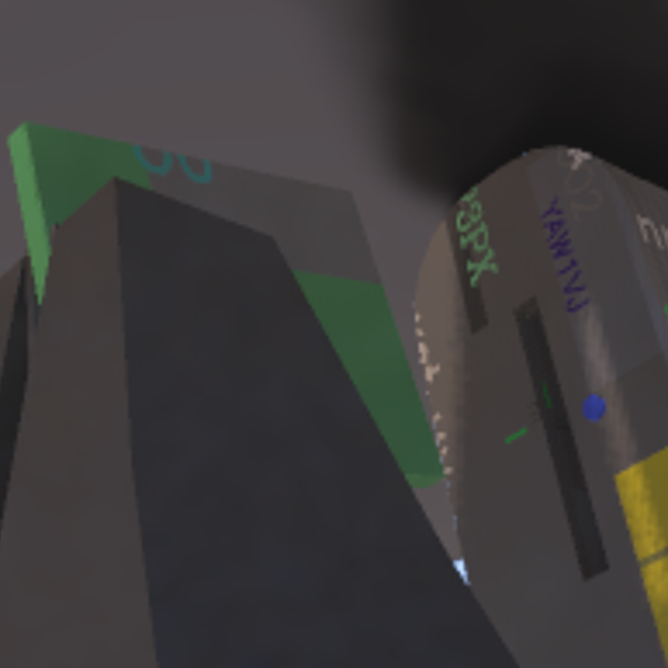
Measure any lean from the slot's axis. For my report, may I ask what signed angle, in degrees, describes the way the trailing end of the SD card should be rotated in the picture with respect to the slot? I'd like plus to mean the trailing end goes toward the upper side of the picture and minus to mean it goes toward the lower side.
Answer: +8°
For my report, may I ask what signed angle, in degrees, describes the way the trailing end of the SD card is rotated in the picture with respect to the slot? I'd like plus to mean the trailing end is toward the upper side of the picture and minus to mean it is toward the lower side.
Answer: -8°
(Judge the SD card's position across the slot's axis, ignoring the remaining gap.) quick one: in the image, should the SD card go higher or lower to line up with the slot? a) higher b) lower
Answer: b
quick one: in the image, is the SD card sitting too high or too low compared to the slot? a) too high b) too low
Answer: a
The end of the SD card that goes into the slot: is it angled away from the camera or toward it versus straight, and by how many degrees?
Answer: Away from the camera, 6°
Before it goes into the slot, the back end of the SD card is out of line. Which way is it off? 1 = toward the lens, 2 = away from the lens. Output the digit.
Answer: 1
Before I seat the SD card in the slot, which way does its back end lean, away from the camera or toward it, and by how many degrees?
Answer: Toward the camera, by 6 degrees.
